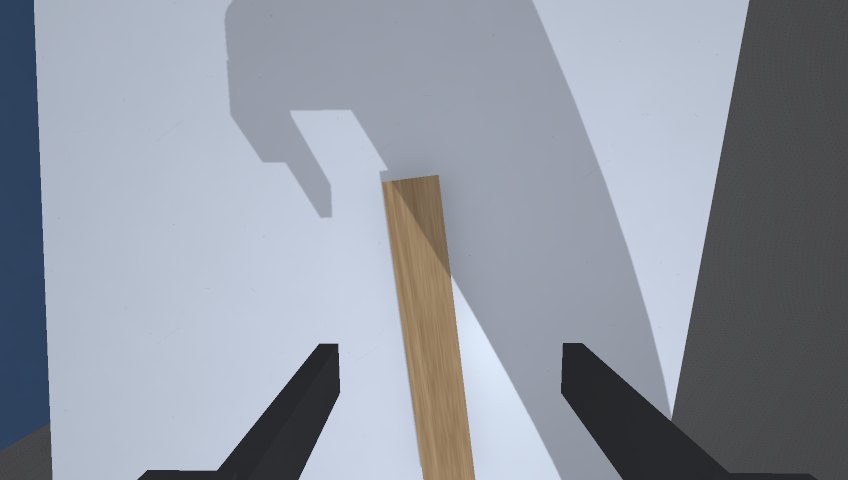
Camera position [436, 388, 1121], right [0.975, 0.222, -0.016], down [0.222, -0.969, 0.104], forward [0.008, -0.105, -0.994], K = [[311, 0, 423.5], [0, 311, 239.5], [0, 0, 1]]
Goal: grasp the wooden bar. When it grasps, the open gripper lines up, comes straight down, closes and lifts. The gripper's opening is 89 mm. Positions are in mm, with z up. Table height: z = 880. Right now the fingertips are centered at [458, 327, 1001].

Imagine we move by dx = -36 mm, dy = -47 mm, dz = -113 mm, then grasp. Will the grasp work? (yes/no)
no
